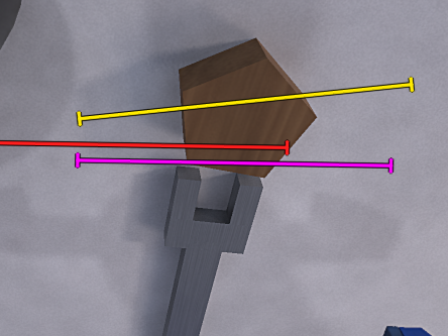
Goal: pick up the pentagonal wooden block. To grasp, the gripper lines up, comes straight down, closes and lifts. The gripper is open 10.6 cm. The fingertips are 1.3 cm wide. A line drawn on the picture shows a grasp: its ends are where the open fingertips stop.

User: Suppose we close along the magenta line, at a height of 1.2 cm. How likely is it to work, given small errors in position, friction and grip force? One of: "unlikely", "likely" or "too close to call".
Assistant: likely
